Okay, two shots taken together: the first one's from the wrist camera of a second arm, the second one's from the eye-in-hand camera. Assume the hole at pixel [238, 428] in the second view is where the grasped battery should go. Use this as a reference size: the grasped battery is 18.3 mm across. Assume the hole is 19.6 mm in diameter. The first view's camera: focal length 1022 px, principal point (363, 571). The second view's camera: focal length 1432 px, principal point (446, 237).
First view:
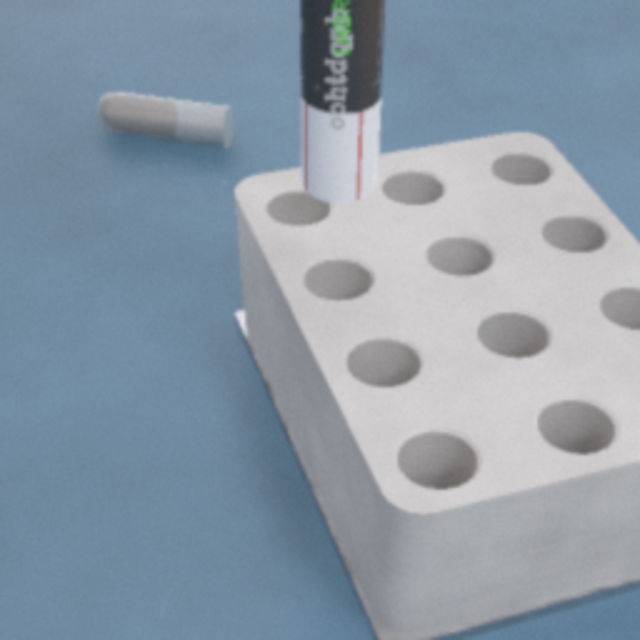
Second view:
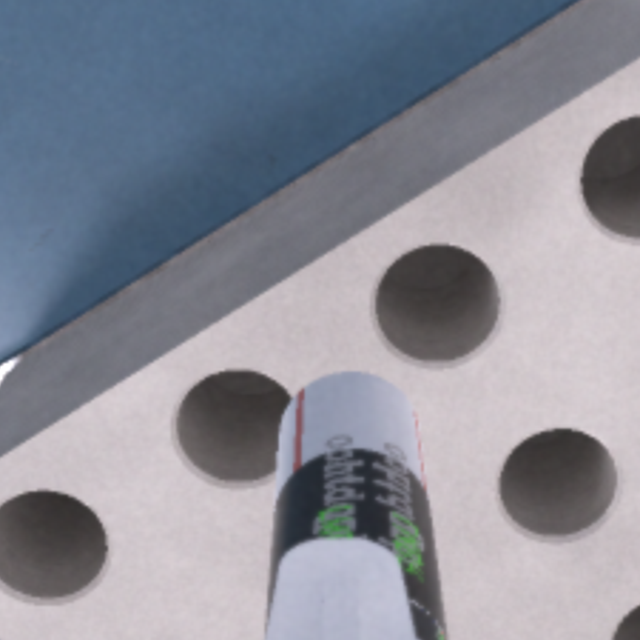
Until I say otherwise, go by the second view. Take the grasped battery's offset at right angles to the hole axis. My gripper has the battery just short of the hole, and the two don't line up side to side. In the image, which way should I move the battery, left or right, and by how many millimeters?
Left, 16 mm
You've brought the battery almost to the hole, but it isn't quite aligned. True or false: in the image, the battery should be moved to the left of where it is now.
True
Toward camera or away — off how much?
18 mm toward the camera.
